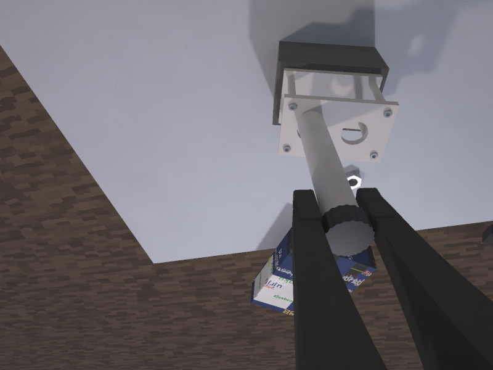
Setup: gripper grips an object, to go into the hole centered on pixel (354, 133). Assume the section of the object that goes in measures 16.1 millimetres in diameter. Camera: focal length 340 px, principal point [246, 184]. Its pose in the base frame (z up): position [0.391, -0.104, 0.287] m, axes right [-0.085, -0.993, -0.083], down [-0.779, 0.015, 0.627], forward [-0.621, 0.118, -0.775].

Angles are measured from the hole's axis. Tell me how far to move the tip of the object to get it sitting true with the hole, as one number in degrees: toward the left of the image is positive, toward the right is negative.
-5.1°
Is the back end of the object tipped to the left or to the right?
right
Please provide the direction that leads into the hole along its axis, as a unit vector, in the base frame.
[0.00, 0.00, -1.00]
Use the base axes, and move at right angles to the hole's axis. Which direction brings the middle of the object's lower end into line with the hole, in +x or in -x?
-x
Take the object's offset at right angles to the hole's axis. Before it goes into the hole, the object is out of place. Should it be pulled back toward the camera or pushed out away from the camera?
Pushed out
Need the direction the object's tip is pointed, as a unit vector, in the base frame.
[-0.01, 0.09, -1.00]
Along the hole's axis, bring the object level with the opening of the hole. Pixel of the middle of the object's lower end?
[310, 121]
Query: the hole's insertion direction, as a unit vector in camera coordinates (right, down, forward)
[0.08, -0.63, 0.77]
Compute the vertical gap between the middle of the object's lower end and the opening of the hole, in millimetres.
0.8 mm
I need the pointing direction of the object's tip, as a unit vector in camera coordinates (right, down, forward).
[0.00, -0.61, 0.79]
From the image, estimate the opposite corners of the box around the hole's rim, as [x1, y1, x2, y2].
[340, 121, 368, 144]
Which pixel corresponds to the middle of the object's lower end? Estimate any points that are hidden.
[310, 122]
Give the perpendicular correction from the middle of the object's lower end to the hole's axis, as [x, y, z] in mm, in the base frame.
[-9.4, -27.6, 0.0]
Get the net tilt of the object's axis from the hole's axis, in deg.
5.2°
